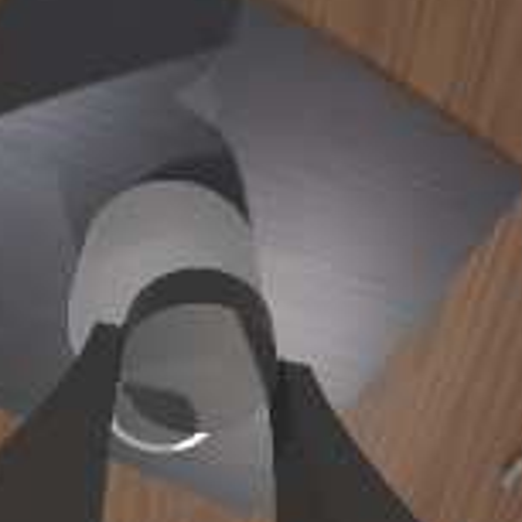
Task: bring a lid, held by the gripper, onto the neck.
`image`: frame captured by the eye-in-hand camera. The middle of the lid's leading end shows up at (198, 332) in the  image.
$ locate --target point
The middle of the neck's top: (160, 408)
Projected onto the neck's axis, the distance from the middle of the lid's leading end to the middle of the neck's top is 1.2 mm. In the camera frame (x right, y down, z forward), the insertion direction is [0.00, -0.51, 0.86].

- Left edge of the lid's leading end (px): (123, 330)
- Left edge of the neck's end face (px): (103, 406)
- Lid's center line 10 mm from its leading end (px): (198, 361)
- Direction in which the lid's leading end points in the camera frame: [0.00, -0.51, 0.86]
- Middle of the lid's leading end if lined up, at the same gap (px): (160, 412)
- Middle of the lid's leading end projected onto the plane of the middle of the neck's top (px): (198, 329)
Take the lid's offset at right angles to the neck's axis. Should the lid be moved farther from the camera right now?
Yes
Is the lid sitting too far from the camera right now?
No
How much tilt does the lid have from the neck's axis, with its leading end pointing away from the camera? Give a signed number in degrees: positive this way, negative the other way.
0
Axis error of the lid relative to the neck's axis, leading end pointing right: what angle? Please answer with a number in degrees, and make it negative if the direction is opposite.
0
